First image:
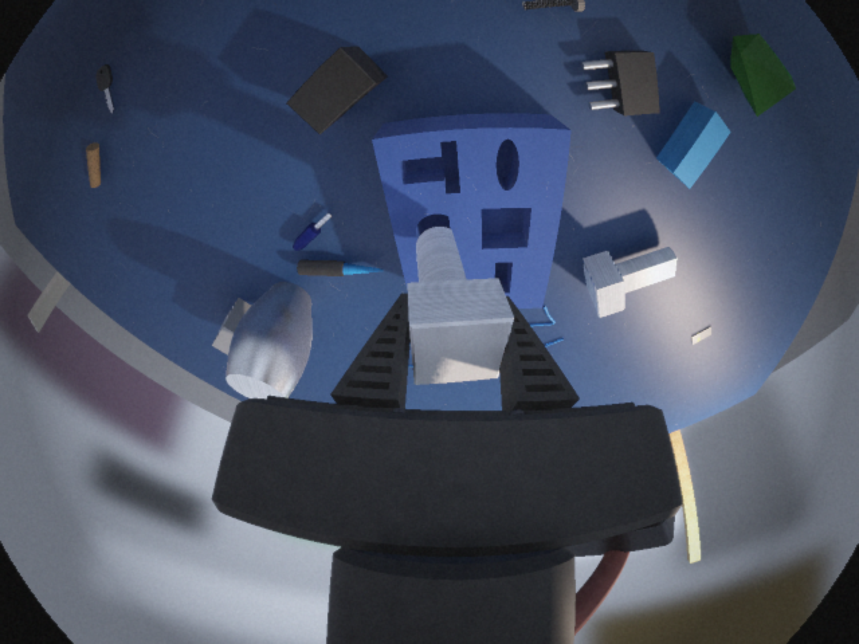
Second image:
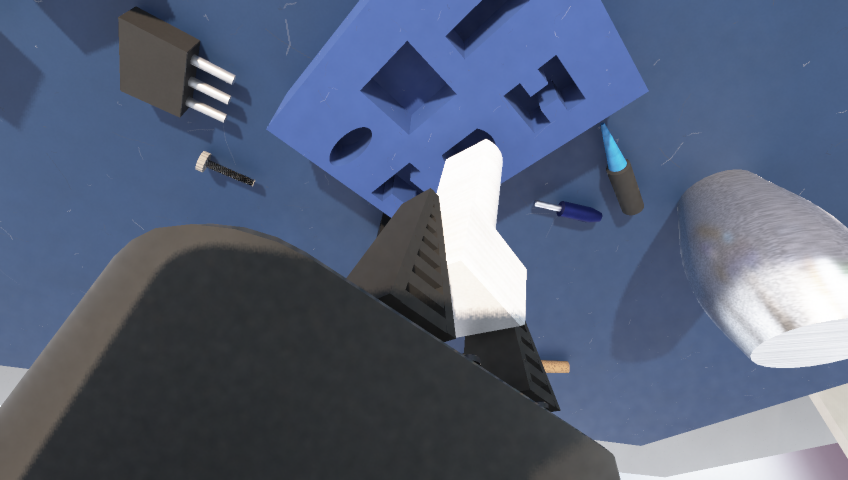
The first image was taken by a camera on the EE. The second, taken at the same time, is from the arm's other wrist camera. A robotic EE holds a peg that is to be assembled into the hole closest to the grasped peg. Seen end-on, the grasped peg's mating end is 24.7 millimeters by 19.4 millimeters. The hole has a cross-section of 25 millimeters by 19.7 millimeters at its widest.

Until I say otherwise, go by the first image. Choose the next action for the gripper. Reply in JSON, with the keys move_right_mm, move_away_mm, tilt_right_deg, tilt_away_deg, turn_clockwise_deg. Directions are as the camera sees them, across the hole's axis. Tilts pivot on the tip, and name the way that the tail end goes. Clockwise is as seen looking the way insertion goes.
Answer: {"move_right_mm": -0.6, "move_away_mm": -2.5, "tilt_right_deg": -7, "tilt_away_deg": 6, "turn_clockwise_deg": -6}

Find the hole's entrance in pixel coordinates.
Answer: (437, 232)

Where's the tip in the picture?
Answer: (438, 246)

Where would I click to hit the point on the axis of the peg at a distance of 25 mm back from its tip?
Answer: (443, 273)

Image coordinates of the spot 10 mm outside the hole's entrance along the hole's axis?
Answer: (437, 243)

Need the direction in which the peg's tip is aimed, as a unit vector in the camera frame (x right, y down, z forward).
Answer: [-0.08, -0.68, 0.73]

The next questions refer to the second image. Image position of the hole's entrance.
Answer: (469, 152)

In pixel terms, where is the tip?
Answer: (473, 161)

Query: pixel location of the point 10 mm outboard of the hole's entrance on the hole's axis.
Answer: (469, 165)

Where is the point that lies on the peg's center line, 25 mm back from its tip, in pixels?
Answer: (466, 198)

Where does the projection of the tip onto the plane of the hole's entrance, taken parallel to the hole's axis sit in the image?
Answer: (473, 148)

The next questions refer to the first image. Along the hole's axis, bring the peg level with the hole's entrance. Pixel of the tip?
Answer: (438, 236)

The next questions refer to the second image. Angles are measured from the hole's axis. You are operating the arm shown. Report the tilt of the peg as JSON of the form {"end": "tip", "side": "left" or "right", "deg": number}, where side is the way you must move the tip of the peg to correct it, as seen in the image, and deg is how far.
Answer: {"end": "tip", "side": "left", "deg": 9}

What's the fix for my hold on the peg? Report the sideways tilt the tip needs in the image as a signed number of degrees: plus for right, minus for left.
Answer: -9°
